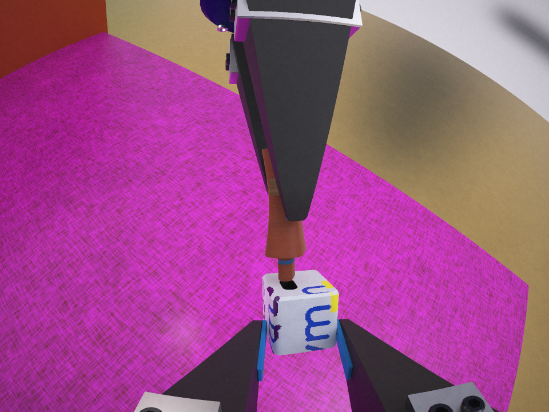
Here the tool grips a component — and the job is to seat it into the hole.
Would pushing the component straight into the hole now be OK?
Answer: No. Tilt the component's back end 2 degrees closer to the camera, pivoting on its leading end. Roll it 23 degrees counterclockwise, as seen from its back end. Move the component 0.5 mm right and 2.1 mm closer to the camera. Then guide it straight in.
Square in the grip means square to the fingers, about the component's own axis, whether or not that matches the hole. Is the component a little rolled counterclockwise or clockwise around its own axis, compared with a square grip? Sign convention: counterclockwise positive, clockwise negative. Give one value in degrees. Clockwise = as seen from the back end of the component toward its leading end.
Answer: -23
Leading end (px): [286, 277]
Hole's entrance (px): [288, 284]
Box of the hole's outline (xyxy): [279, 279, 297, 289]
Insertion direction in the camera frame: [0.02, 0.99, 0.11]
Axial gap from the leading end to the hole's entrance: 2.1 mm
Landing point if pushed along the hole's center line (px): [286, 282]
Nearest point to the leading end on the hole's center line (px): [288, 279]
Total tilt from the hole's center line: 2 degrees
